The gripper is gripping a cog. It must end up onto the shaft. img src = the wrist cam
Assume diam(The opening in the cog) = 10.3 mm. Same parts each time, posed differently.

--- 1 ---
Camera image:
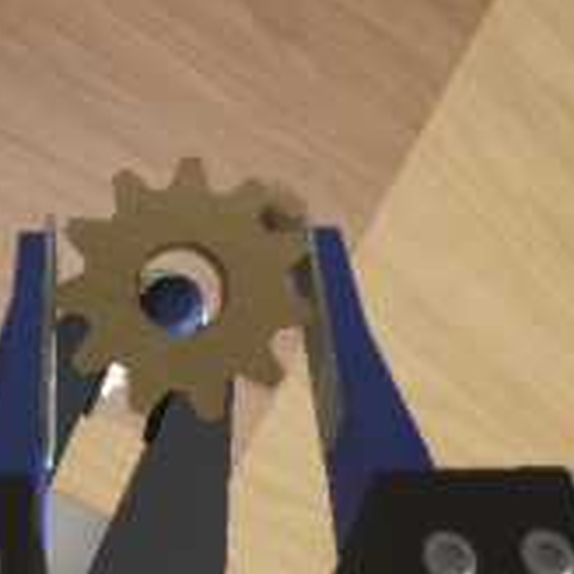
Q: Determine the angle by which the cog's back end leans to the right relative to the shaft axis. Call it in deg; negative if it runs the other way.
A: -1
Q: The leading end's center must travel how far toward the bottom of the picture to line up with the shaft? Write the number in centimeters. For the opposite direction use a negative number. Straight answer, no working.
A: 0.1
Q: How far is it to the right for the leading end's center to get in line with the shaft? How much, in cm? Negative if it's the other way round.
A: 0.0
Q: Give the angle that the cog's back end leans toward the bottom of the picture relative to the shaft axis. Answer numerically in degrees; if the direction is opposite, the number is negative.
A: 0
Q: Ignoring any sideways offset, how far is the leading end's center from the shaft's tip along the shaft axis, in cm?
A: Can't tell exactly when looking along the axis: about 0.1 to 1.5 cm. A look from the side would help.

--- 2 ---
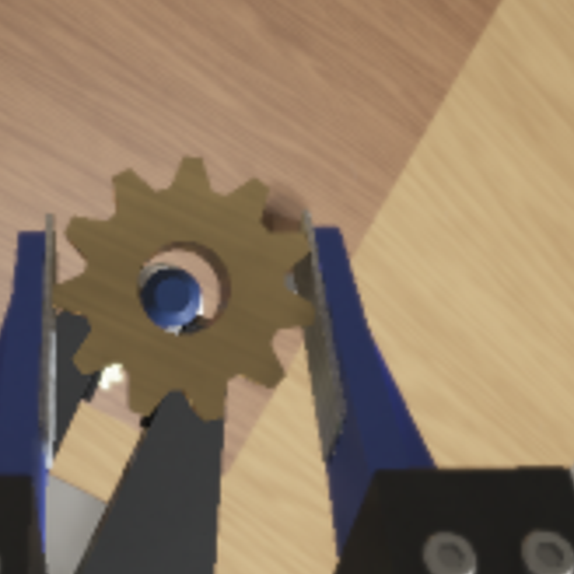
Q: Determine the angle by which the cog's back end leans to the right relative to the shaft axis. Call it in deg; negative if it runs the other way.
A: 0
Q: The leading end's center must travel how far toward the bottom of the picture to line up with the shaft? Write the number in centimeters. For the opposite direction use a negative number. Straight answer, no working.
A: 0.0
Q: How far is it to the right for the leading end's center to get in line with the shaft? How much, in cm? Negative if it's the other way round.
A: 0.0
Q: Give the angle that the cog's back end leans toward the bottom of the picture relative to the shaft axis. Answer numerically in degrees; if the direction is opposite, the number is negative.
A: 0
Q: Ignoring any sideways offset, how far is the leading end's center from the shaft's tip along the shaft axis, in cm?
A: Can't tell exactly when looking along the axis: about 0.8 to 2.3 cm. A look from the side would help.

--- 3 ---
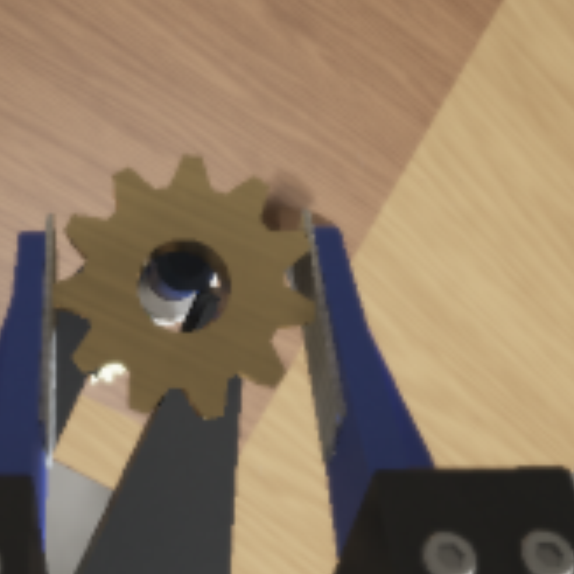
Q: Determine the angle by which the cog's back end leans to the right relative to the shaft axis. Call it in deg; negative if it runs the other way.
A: -1
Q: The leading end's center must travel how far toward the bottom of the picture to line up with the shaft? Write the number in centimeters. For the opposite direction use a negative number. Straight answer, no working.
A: -0.4
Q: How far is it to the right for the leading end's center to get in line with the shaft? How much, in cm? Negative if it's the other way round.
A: 0.1
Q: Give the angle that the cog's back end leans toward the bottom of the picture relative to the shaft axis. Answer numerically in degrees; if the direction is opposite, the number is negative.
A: -1
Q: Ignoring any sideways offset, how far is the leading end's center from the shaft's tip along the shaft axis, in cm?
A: Can't tell exactly when looking along the axis: about 0 to 1.2 cm. A look from the side would help.

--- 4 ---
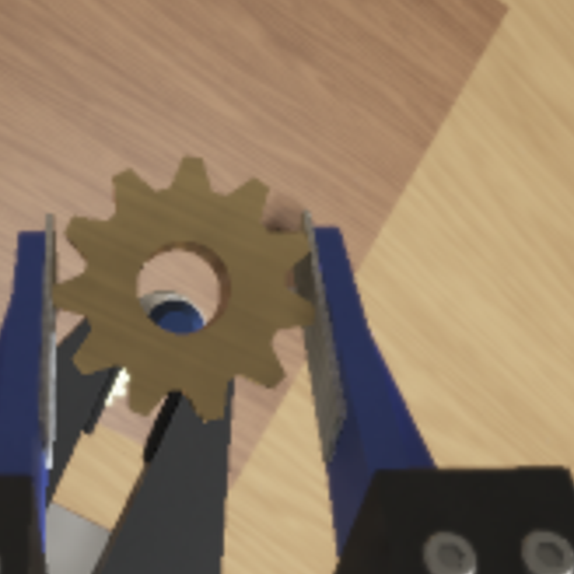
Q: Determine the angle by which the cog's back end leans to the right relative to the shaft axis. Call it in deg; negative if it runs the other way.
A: 0
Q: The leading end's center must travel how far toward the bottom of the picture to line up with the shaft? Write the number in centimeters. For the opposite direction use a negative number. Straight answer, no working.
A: 0.4
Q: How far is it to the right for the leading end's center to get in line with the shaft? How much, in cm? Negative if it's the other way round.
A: 0.0
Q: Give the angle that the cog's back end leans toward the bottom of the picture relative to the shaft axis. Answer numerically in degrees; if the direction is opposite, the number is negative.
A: 0
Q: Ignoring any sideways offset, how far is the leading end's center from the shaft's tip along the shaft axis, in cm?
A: Can't tell exactly when looking along the axis: about 0.6 to 2 cm. A look from the side would help.

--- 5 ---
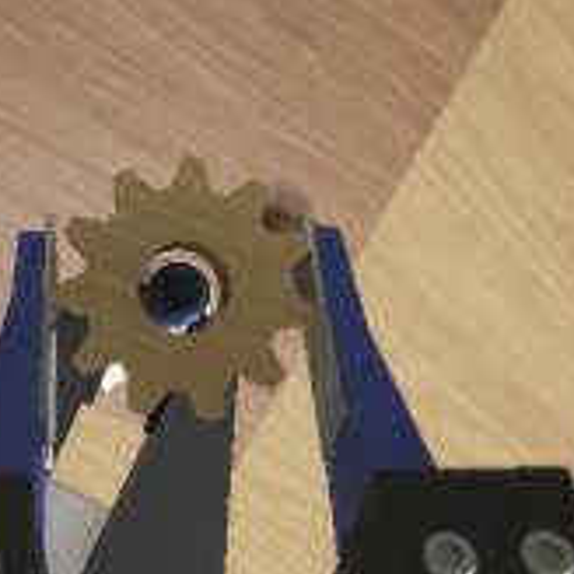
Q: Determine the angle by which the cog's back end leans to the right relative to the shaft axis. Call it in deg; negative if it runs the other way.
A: 0
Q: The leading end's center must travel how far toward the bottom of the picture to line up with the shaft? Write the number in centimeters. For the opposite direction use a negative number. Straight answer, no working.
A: 0.0
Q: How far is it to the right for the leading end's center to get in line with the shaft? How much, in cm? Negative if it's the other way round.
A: 0.0
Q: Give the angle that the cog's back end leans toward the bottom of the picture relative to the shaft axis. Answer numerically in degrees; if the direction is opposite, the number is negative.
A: 0
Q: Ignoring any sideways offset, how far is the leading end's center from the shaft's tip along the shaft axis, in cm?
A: Can't tell exactly when looking along the axis: about 0 to 1.3 cm. A look from the side would help.
